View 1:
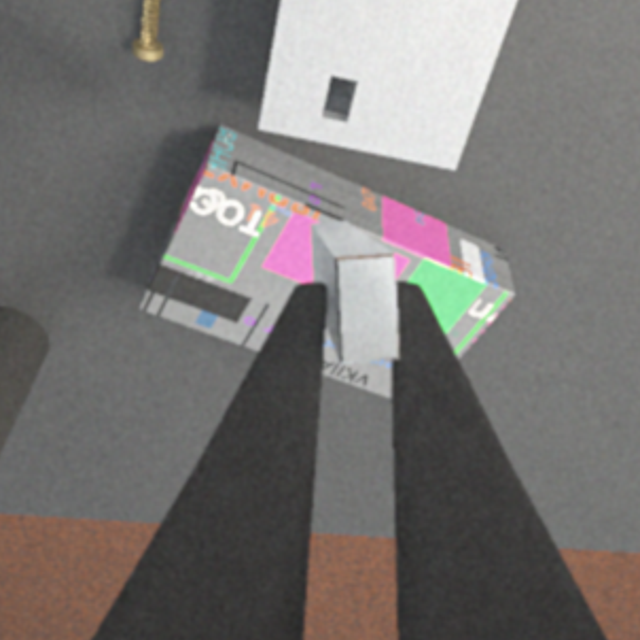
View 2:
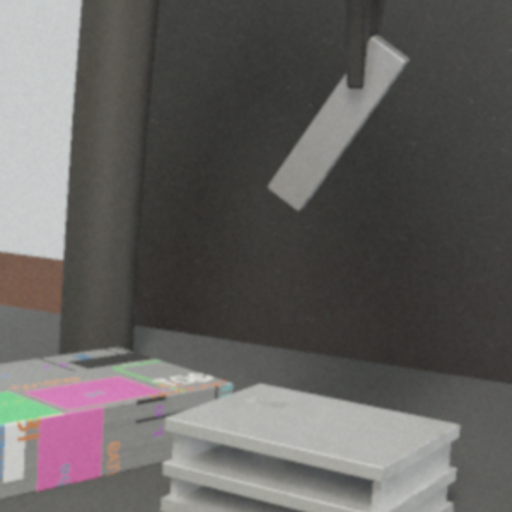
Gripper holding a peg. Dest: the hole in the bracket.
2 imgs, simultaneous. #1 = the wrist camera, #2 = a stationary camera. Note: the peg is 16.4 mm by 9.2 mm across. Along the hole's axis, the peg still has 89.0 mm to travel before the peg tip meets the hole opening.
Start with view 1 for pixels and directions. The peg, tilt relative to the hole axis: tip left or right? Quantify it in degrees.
5° left
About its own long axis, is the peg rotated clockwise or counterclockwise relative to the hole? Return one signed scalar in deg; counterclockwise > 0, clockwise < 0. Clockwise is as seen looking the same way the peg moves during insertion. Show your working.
Across its tip, its midline runs from [313, 255] to [345, 253]
Matched to the hole, that would run from [313, 251] to [345, 256]
So it's rolled about 14° counterclockwise
Answer: 14
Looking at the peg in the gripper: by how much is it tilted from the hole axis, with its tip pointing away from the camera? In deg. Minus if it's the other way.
34
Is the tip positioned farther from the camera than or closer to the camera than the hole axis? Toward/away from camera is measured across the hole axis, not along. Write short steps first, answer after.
View 1: tip at [329, 254], hole at [339, 99]
View 2: tip at [285, 197], hole at [267, 402]
Let g be the gap along the axis, d the offset away from view 1's camera, and s the offset to the right in view 1
s ≈ 0.5 mm
In view 1 it looks 39.0 mm out along the axis: 0.47 g + 0.88 d = 39.0
In view 2 it looks 85.6 mm out along the axis: 0.97 g + 0.09 d - 0.24 s = 85.6
Solving: g = 88.7 mm, d = -3.0 mm
Answer: closer
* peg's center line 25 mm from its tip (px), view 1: [337, 266]
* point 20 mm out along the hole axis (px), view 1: [337, 127]
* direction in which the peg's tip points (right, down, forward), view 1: [-0.14, -0.04, 0.99]
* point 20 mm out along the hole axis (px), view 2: [269, 356]
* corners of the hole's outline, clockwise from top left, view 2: [244, 401], [255, 396], [289, 404], [278, 408]
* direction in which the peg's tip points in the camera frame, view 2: [-0.53, 0.75, 0.39]
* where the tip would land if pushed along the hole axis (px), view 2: [272, 403]
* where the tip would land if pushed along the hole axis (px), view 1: [341, 92]
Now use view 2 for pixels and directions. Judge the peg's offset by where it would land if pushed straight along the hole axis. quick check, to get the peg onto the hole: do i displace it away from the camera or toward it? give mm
away from the camera, 1.5 mm
